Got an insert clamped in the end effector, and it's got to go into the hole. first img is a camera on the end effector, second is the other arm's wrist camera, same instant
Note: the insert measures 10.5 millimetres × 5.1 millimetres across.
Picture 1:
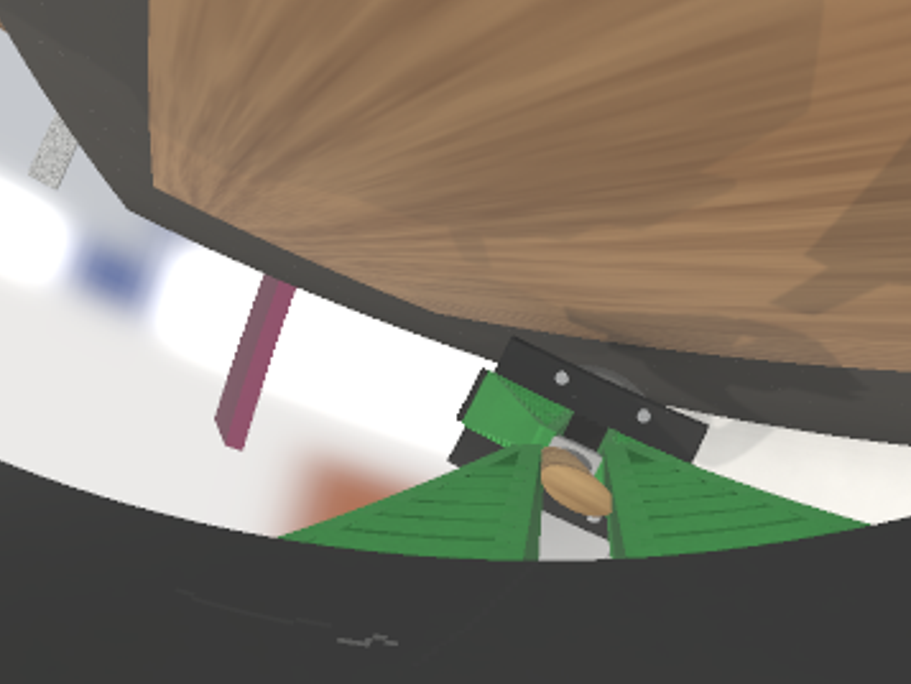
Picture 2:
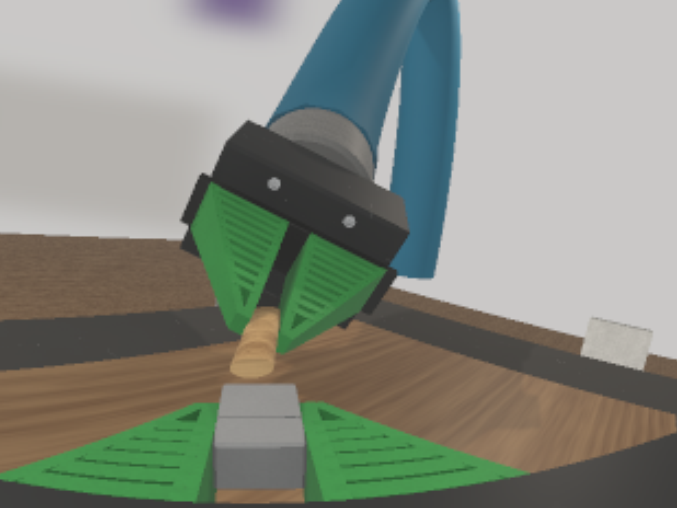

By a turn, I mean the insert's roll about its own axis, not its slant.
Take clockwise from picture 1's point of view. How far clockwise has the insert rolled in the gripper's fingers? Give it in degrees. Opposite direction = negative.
+32
